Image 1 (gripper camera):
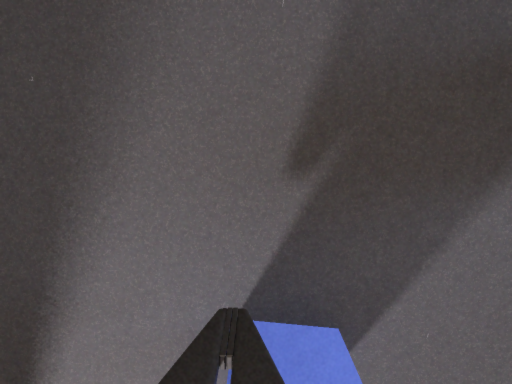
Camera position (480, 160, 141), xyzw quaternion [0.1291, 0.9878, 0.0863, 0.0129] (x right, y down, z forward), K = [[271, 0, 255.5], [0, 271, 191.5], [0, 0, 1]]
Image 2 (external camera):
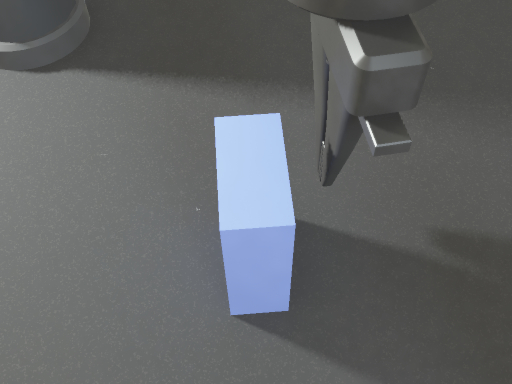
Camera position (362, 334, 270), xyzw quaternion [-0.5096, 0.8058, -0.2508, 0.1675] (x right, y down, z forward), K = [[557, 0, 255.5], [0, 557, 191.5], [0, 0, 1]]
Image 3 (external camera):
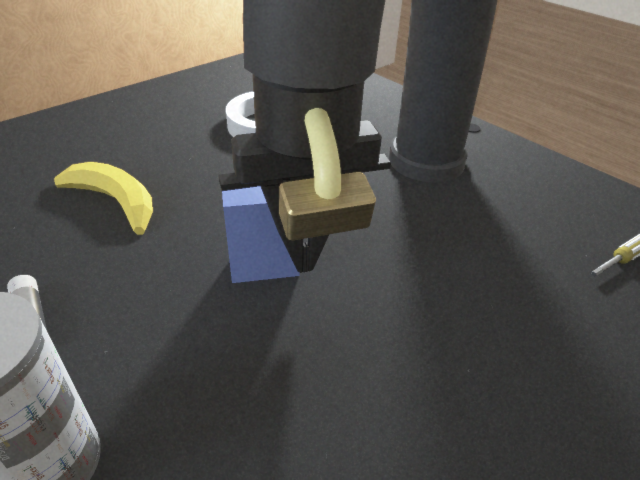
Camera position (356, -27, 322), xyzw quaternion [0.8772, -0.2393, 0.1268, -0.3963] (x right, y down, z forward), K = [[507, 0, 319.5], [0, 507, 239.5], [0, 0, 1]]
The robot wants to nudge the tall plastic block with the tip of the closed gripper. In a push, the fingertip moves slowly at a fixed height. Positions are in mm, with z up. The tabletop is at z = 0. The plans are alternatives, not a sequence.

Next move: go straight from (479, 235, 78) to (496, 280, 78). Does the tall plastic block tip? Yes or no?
Yes

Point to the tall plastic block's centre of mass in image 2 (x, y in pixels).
(253, 220)

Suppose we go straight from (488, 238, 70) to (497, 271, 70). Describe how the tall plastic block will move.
It starts to tip over.
